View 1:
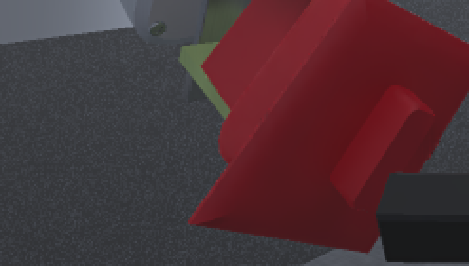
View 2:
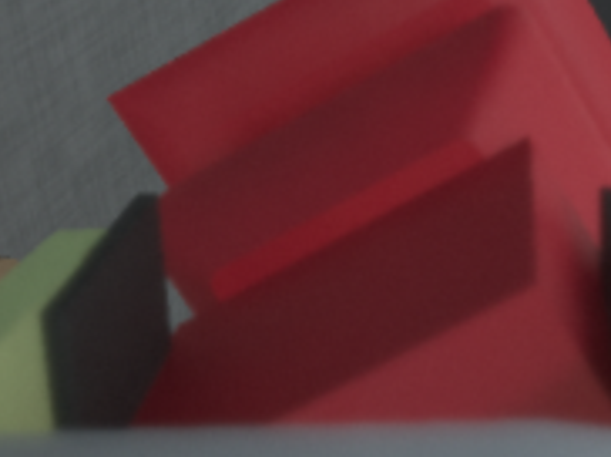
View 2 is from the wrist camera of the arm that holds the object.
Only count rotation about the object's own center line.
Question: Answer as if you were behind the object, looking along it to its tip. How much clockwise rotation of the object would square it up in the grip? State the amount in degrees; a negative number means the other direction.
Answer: +29

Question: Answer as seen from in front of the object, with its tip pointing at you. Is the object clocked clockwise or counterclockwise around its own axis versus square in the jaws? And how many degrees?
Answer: clockwise, 29 degrees

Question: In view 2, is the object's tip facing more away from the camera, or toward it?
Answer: away
